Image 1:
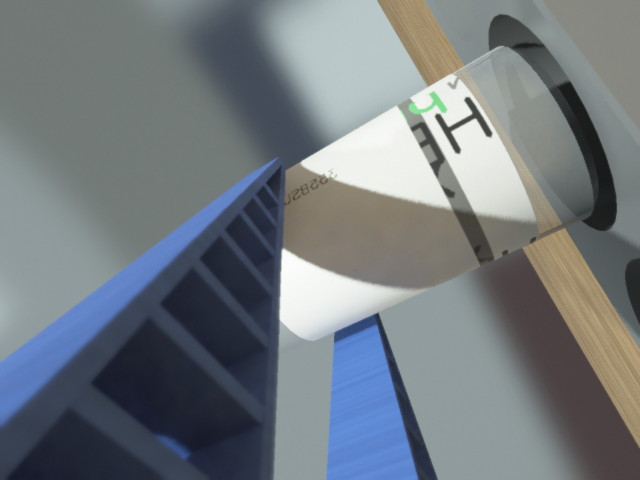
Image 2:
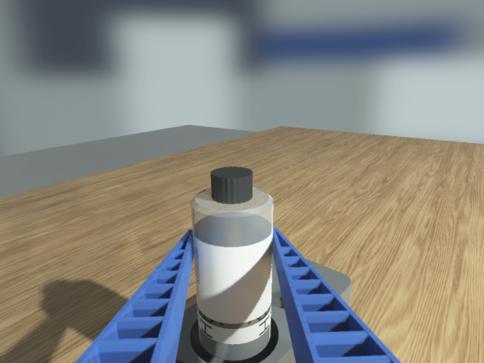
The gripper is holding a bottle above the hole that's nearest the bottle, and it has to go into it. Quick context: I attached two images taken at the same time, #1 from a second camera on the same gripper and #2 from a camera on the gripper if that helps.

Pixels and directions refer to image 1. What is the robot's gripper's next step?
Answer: It's lined up and straight, so push it straight in.
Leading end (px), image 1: [547, 129]
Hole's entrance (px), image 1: [544, 126]
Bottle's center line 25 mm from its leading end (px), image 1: [434, 188]
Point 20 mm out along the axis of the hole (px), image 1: [454, 173]
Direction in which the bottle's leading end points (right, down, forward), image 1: [0.85, -0.45, -0.27]
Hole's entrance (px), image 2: [234, 331]
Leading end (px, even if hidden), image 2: [234, 334]
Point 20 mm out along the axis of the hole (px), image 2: [233, 301]
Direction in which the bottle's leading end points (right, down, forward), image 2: [0.01, 0.95, 0.31]
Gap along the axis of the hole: 0.2 mm
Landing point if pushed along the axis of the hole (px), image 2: [234, 334]
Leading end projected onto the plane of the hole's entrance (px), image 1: [548, 128]
